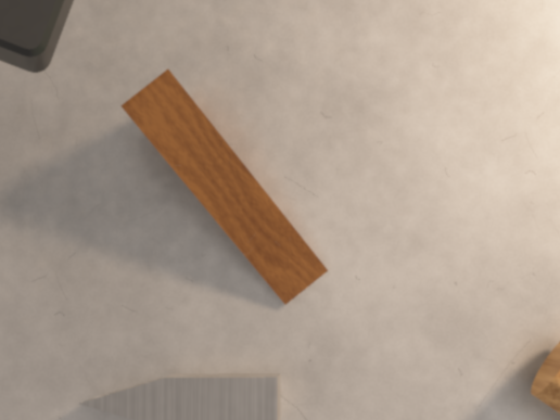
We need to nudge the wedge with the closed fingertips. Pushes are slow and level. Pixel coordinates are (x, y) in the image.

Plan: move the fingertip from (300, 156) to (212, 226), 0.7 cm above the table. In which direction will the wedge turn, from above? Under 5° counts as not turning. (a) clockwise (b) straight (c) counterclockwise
a
